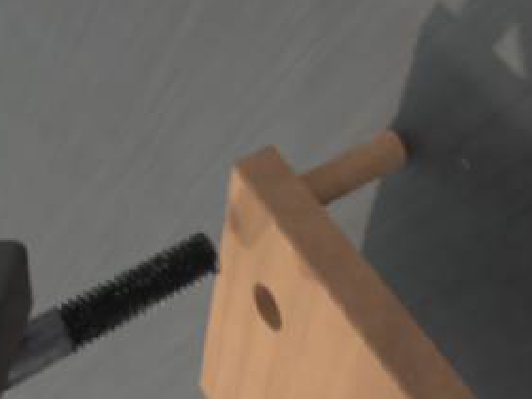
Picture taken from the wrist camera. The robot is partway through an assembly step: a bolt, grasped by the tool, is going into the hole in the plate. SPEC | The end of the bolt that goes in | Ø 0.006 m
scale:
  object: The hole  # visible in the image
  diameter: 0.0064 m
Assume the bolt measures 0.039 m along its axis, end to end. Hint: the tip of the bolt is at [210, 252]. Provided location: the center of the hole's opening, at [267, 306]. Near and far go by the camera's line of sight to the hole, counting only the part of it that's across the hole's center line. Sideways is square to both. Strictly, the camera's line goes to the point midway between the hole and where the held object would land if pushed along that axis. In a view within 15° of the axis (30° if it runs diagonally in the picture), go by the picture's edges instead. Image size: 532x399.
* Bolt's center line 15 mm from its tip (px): [101, 310]
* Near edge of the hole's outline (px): [276, 302]
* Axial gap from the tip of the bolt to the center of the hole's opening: 4 mm
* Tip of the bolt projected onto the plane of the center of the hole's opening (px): [234, 239]
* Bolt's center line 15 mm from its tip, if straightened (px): [103, 309]
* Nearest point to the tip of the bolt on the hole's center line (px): [242, 321]

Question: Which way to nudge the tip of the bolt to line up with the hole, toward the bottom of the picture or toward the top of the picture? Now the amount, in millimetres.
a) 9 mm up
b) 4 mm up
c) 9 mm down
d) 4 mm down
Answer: c

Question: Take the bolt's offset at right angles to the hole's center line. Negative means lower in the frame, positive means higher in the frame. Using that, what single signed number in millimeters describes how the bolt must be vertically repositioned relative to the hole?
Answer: -9 mm

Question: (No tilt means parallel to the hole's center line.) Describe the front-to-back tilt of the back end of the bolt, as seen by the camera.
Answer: Leaning away from the camera

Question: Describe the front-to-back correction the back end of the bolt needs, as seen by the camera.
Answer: Leaning toward the camera
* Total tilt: 4 degrees
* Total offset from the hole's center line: 9 mm
